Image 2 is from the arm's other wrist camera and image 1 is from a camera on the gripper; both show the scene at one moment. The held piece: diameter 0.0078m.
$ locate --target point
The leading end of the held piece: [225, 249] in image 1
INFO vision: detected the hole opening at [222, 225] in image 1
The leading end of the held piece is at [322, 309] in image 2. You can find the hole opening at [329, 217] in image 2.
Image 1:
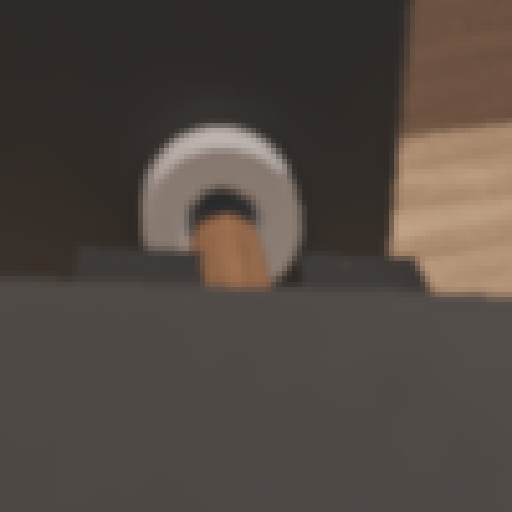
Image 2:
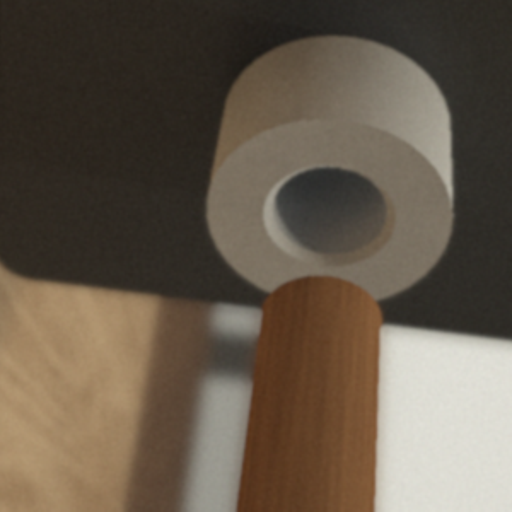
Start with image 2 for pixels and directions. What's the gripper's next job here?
It's lined up and straight, so push it straight in.
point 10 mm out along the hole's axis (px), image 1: [226, 252]
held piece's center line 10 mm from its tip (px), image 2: [312, 432]
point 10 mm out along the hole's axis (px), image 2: [321, 321]
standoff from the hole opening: 9.1 mm
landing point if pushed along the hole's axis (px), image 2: [329, 216]
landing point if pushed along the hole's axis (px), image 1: [221, 225]
